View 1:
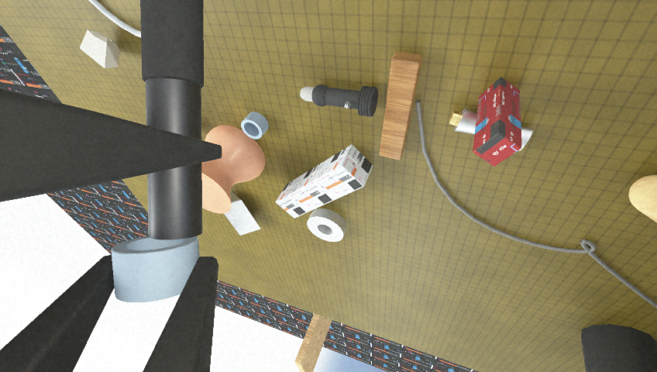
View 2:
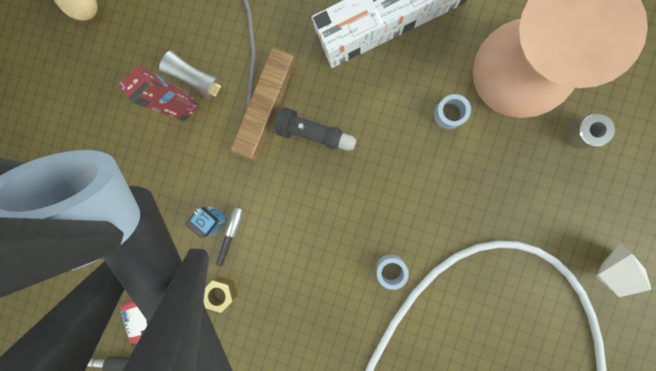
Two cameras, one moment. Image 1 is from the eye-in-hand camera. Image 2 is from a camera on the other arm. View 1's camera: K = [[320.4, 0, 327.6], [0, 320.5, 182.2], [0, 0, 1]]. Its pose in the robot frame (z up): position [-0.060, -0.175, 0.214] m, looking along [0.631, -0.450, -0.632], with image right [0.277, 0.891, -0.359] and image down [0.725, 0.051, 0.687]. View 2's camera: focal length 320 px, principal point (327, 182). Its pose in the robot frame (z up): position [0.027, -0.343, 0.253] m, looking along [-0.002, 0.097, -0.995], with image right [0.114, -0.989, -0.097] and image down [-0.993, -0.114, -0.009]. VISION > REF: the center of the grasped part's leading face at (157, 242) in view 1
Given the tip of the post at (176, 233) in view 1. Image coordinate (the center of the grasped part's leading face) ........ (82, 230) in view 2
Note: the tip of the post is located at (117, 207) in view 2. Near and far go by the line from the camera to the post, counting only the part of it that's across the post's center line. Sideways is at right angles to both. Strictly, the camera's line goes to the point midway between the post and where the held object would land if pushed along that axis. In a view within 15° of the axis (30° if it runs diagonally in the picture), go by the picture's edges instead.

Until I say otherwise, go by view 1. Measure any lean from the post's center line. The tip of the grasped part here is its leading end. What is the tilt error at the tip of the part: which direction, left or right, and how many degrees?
Left, 3°
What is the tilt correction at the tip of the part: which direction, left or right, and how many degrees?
Right, 3°
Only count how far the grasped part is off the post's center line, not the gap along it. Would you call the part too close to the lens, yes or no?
Yes
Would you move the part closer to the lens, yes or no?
No
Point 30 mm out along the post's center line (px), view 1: (177, 311)
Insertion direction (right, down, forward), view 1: [0.02, -1.00, -0.07]
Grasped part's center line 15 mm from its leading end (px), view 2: (50, 183)
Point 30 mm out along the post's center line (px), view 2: (61, 107)
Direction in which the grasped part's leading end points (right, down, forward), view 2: [0.01, 0.79, 0.62]
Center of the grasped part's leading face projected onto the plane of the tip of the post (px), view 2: (84, 232)
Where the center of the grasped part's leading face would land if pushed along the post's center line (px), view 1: (157, 240)
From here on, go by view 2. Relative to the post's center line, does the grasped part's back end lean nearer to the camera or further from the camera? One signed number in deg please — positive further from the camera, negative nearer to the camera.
3
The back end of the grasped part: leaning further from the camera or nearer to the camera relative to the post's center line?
Further
